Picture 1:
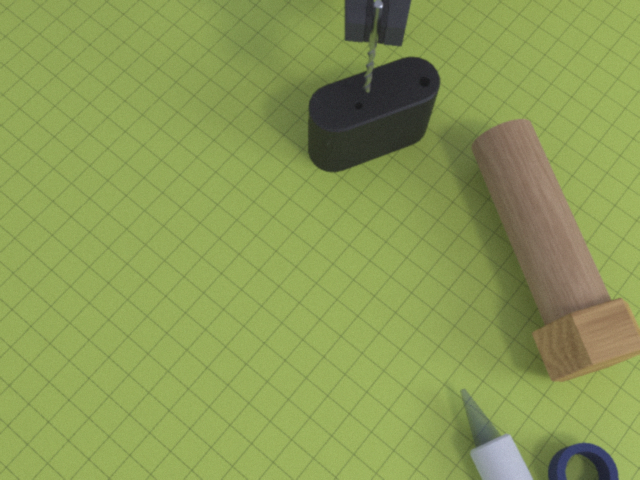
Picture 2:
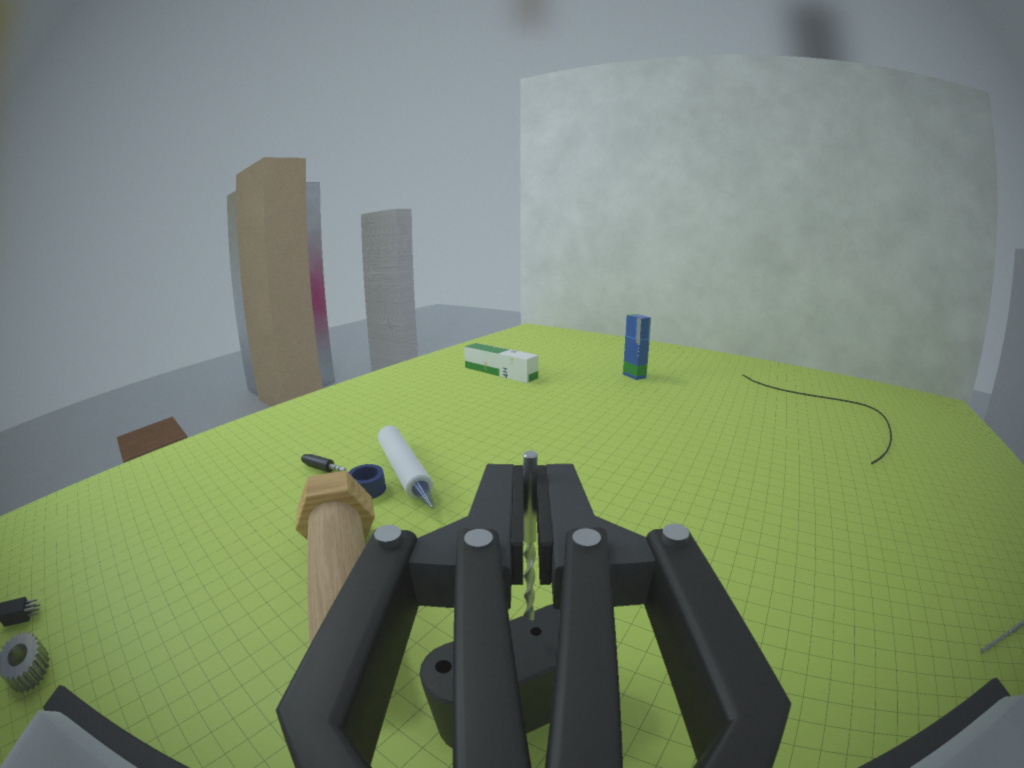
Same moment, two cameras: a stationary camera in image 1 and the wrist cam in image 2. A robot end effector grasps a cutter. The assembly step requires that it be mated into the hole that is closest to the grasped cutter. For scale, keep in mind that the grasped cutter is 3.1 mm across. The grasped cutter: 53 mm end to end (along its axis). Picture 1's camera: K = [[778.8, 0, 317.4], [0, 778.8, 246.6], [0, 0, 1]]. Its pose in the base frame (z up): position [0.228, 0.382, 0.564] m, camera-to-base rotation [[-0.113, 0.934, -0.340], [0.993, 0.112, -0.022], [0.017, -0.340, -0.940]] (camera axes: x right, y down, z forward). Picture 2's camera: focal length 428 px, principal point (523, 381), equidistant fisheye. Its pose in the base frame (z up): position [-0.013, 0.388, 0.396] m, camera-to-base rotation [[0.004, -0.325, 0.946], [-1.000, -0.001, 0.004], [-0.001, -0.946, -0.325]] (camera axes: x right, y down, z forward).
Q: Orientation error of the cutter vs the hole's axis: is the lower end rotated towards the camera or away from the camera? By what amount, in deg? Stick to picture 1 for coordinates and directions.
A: 0°
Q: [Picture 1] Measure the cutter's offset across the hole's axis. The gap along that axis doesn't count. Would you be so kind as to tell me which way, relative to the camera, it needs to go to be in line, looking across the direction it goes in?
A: Toward the camera
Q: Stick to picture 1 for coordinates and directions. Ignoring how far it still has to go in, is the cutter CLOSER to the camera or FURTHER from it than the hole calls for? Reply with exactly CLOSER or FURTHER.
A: FURTHER
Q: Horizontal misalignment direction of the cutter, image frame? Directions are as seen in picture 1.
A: right
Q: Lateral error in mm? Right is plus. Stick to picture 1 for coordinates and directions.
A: 2.1 mm
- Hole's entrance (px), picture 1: (358, 105)
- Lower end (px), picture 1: (366, 89)
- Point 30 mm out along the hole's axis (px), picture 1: (364, 63)
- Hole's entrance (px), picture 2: (536, 631)
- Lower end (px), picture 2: (528, 617)
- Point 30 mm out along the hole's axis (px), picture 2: (538, 560)
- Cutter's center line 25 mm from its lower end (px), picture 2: (529, 553)
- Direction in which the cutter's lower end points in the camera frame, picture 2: [0.00, 0.95, 0.33]
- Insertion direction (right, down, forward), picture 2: [0.00, 0.95, 0.33]
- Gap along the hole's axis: 9.1 mm
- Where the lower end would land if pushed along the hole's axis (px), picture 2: (528, 636)
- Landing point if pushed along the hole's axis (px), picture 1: (364, 101)
